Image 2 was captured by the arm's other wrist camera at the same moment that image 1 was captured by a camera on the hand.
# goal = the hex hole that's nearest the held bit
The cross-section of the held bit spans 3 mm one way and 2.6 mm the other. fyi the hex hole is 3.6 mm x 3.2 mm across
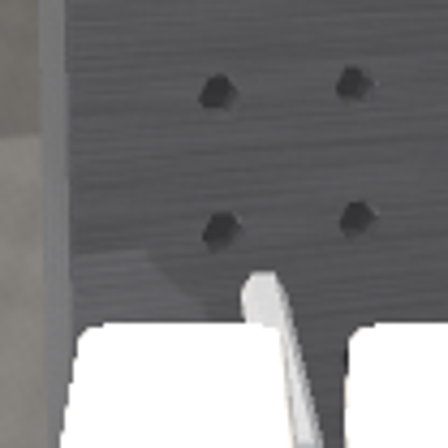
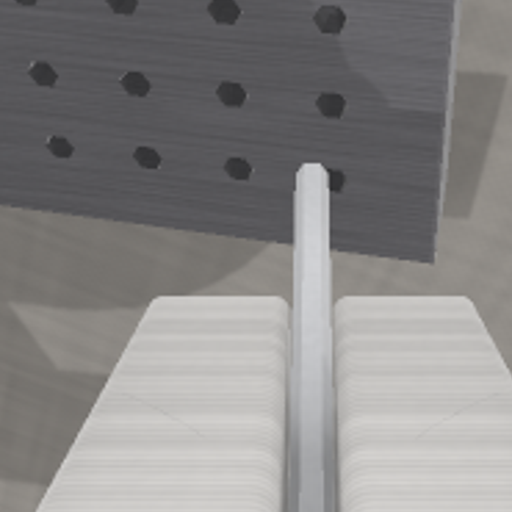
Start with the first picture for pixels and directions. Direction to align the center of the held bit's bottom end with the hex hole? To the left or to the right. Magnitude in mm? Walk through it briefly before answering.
Tip at (263, 292), hex hole at (224, 234)
Gap along the axis ≈ 11.3 mm
Pushed straight in, it lands at (220, 239)
Its miss has a component of 4.3 px to the left
Scale that way ≈ 12.98 px/mm
Offset = 4.3 / 12.98 = 0.3 mm
=> Right, 0.3 mm

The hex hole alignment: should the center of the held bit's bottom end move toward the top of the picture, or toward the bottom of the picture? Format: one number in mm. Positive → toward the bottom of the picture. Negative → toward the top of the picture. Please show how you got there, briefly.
Tip at (263, 292), hex hole at (224, 234)
Gap along the axis ≈ 11.3 mm
Pushed straight in, it lands at (220, 239)
Its miss has a component of 5.1 px toward the bottom of the picture
Scale that way ≈ 13.46 px/mm
Offset = 5.1 / 13.46 = 0.4 mm
=> -0.4

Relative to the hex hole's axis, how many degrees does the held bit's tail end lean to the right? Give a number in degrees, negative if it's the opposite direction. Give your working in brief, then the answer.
Tip at (263, 292)
10 mm back along its center line: (275, 353)
If it were straight, that would be at (309, 349)
The difference has a component of 33.0 px to the left
At about 15.93 px/mm, that's 33.0 / 15.93 = 2.1 mm
Its tail end leans asin(2.1 / 10) = 12° that way, so its tip points to the right
=> -12
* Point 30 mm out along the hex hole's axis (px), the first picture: (364, 403)
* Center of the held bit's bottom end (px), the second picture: (312, 173)
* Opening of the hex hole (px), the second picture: (331, 105)
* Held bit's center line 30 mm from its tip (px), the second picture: (311, 459)
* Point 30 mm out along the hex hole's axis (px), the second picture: (258, 329)
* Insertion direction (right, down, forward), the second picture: [0.21, -0.59, 0.78]
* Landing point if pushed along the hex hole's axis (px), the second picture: (335, 102)

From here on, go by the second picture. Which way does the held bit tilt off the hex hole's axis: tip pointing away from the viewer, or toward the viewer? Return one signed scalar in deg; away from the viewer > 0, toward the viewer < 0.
+4

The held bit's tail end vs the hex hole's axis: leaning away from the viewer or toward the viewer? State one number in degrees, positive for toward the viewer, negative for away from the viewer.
+4
